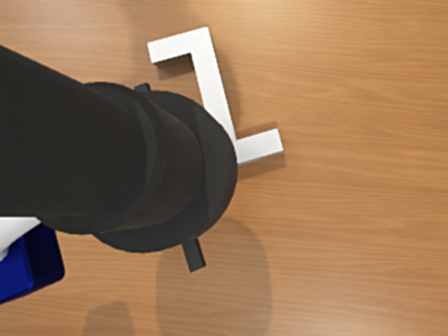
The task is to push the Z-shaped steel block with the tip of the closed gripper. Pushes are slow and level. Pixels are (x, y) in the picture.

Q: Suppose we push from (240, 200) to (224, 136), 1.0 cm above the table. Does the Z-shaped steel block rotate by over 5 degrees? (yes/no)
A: no
